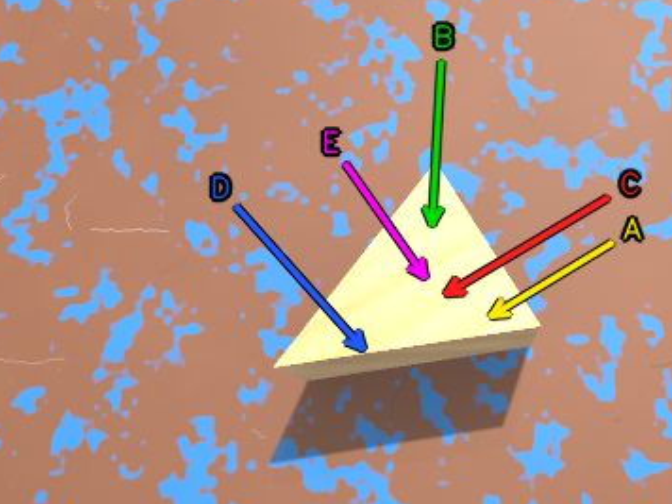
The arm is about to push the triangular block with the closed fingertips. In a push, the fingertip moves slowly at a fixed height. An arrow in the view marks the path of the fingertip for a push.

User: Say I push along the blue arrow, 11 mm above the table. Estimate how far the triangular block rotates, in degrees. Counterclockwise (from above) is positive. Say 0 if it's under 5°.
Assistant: 25
